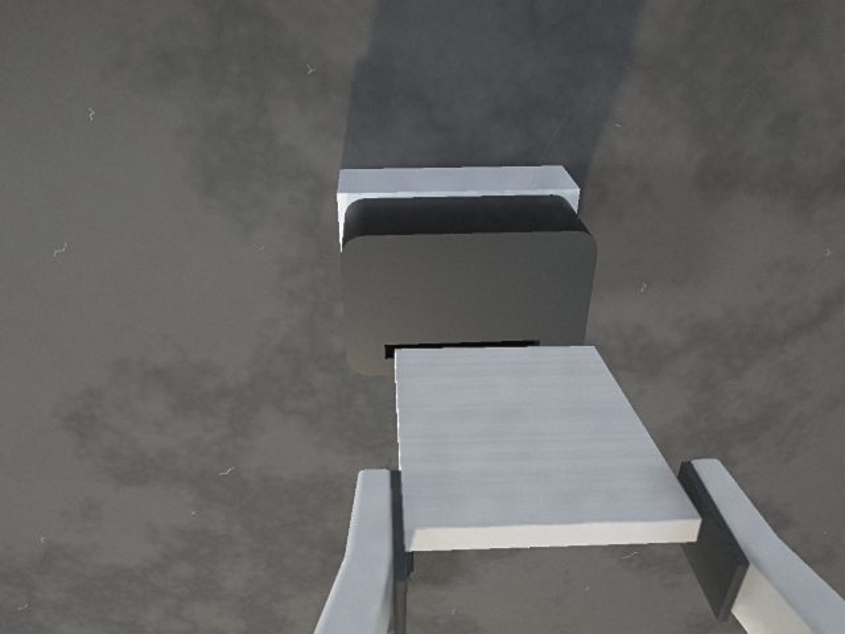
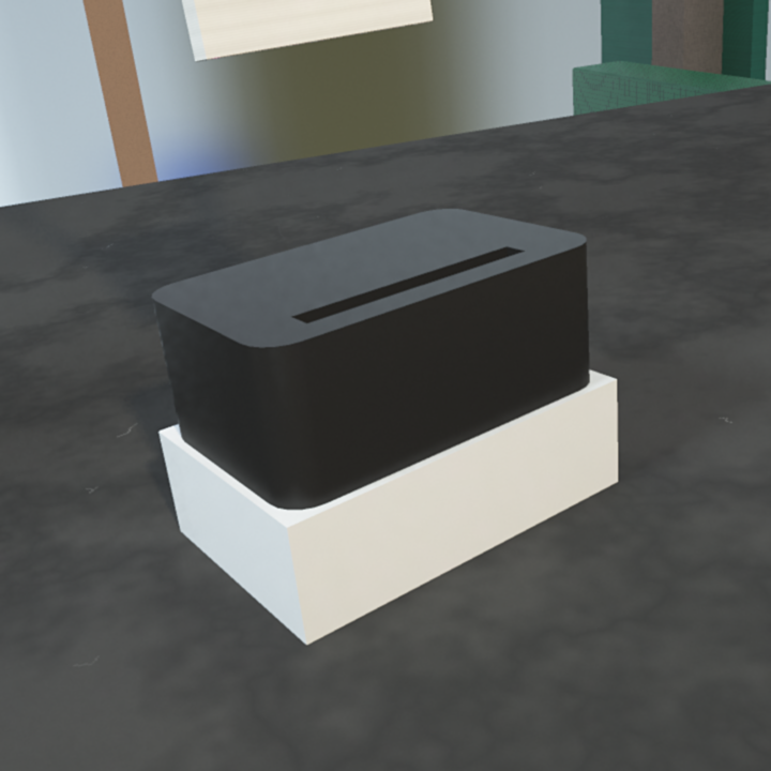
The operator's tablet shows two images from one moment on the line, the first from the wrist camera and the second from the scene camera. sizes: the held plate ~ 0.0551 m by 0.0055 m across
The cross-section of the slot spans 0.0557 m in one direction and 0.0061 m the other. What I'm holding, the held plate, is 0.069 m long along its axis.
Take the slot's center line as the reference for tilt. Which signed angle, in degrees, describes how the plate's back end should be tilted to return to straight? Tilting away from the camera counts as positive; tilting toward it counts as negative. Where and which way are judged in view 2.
-4°
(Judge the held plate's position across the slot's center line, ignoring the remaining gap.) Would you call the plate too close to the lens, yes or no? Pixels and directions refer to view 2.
No
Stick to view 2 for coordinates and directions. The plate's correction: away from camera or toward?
Toward the camera.
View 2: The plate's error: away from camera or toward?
Away from the camera.
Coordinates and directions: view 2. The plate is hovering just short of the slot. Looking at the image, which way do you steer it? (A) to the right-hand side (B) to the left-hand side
A
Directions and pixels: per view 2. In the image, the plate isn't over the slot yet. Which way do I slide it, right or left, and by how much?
Right, 13.8 mm
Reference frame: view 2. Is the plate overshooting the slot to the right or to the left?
left
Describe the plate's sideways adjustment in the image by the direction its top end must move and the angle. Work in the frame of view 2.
Right, 3°
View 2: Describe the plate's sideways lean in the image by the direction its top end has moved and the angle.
Left, 3°
